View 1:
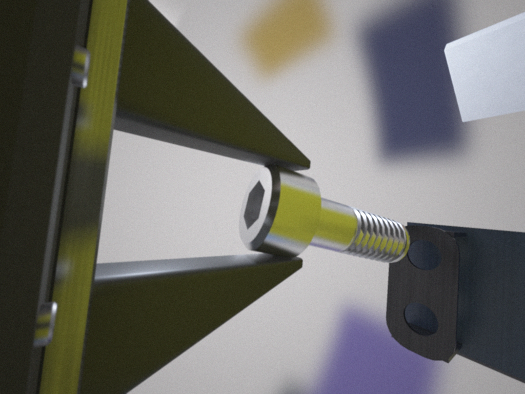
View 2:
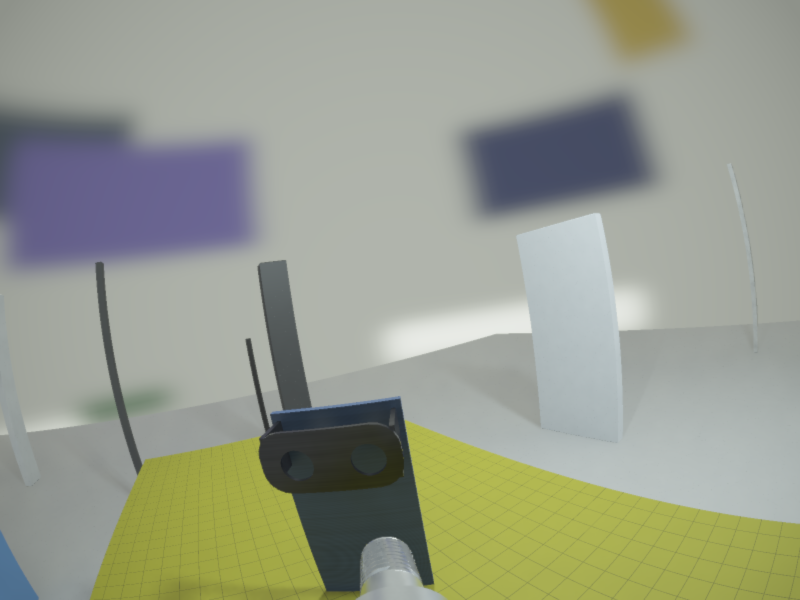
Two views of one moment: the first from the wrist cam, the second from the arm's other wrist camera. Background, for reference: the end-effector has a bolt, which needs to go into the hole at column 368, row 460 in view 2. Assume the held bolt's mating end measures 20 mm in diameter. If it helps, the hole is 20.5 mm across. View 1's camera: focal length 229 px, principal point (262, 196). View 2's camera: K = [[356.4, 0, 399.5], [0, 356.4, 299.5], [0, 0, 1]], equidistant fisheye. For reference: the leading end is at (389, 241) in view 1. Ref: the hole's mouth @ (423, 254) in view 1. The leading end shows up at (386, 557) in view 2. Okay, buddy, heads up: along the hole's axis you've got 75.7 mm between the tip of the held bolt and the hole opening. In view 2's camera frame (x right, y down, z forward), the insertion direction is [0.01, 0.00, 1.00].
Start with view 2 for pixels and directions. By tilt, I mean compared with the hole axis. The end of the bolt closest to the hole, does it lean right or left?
It leans left.
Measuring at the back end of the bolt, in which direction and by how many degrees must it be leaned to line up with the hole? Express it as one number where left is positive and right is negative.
+4.0°
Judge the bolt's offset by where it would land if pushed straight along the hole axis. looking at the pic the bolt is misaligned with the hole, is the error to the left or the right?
to the right
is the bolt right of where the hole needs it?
yes
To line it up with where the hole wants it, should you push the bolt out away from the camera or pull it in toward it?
Pull in
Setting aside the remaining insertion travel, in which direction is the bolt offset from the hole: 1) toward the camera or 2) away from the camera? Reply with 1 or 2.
2
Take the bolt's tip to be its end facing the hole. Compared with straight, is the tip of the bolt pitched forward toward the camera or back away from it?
The tip is pitched back away from the camera.
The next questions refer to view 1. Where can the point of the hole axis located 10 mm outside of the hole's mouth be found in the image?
(417, 255)
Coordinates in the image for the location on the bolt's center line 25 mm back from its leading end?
(348, 230)
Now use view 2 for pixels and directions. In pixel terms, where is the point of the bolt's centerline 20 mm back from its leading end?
(390, 580)
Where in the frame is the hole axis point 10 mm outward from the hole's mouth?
(366, 467)
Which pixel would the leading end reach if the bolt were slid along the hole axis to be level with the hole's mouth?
(392, 471)
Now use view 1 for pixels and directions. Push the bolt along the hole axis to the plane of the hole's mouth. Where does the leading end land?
(441, 239)
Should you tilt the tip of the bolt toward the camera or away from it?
away
